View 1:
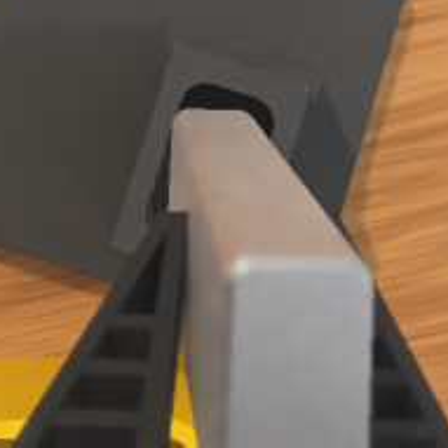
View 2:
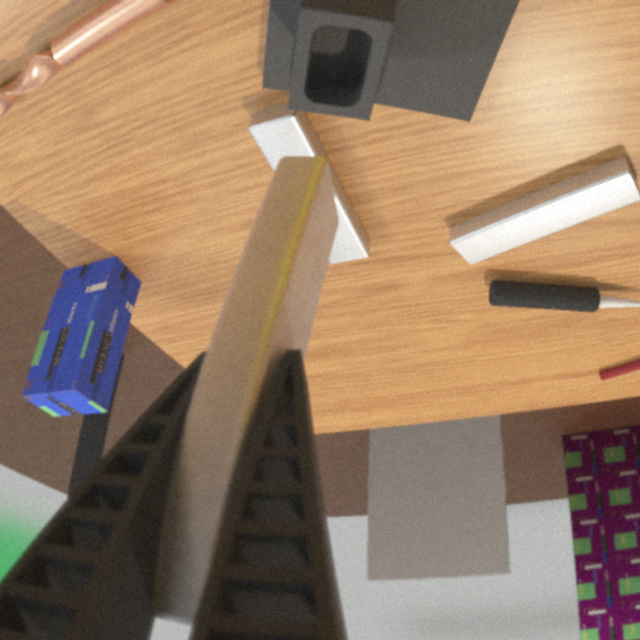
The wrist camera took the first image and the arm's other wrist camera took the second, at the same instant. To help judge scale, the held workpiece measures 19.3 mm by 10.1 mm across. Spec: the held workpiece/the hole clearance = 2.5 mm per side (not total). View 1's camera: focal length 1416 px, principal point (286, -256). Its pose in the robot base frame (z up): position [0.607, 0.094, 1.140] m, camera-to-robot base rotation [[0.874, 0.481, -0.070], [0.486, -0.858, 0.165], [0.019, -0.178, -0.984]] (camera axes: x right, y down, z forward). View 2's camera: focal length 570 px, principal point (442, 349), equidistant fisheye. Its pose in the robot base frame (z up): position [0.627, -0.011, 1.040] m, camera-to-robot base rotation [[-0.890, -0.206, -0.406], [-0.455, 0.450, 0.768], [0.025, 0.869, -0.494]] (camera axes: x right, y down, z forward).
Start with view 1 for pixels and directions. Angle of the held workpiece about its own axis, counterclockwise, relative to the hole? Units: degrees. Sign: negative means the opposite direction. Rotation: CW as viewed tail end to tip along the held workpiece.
15
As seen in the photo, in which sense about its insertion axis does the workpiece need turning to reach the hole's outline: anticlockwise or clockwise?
clockwise
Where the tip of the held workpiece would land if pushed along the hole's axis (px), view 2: (333, 76)
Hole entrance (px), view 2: (337, 67)
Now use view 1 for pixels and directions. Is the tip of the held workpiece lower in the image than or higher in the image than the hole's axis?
Higher
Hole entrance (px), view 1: (209, 169)
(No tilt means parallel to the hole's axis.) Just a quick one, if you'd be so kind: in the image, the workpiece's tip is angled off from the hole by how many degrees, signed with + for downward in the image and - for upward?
-3°
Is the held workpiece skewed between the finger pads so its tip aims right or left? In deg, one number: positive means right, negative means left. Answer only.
-6
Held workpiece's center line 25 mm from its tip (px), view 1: (226, 231)
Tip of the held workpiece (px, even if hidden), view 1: (210, 189)
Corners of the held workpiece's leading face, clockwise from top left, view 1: (178, 114), (248, 115), (242, 265), (170, 264)
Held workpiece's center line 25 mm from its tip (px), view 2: (279, 287)
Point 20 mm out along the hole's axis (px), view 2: (327, 114)
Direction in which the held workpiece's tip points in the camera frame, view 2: [0.08, -0.84, 0.53]
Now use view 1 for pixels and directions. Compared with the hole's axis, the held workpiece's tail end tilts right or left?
Right
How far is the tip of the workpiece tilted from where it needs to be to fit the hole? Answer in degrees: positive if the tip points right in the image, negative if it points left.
-6°
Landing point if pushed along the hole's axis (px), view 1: (219, 152)
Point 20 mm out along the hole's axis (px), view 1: (205, 185)
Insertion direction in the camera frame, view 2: [-0.02, -0.87, 0.49]
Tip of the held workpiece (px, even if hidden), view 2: (310, 190)
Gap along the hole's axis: 4.26 cm
